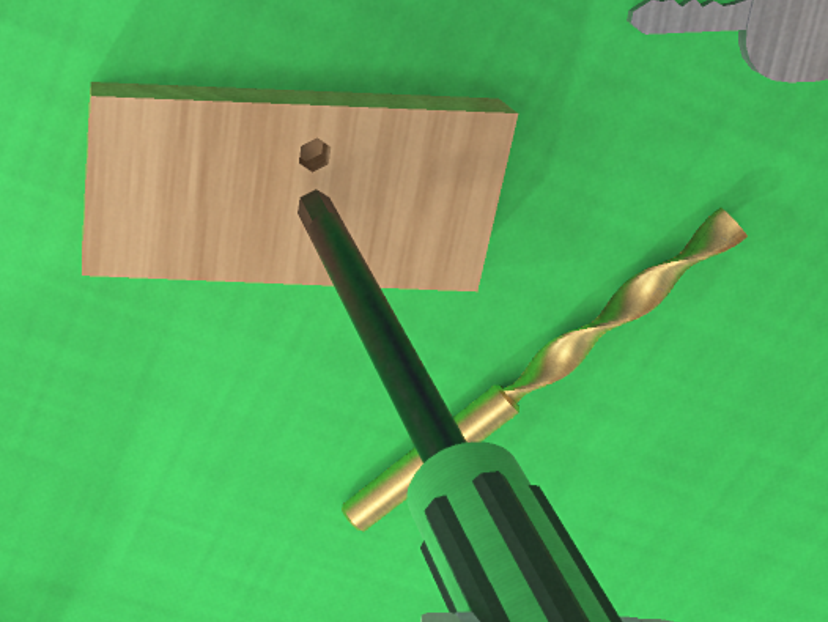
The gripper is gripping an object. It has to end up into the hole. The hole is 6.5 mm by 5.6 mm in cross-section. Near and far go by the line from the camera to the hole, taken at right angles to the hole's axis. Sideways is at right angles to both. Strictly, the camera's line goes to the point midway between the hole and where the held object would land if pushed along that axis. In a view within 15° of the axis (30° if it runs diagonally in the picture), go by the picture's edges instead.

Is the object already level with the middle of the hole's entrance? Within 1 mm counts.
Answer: No
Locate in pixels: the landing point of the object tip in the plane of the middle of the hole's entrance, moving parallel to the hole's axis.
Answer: x=302, y=184
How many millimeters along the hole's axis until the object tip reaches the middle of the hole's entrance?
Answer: 12 mm
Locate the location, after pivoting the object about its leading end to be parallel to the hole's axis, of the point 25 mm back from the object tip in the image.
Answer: x=338, y=251
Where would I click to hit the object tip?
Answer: x=312, y=204
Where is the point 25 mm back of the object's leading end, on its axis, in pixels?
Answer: x=347, y=270
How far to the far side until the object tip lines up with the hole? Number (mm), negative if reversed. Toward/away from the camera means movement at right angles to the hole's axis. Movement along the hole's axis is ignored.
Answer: -4
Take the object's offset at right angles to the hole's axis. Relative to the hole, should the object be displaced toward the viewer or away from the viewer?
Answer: Toward the viewer
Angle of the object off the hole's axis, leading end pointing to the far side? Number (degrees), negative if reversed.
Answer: -8.9
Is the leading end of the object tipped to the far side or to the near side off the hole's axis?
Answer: Near side
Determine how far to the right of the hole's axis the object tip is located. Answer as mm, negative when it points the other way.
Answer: -5
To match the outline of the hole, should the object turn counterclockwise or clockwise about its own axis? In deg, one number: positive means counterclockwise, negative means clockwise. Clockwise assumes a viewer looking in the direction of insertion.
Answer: -0.8
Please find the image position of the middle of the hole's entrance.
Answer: x=314, y=155
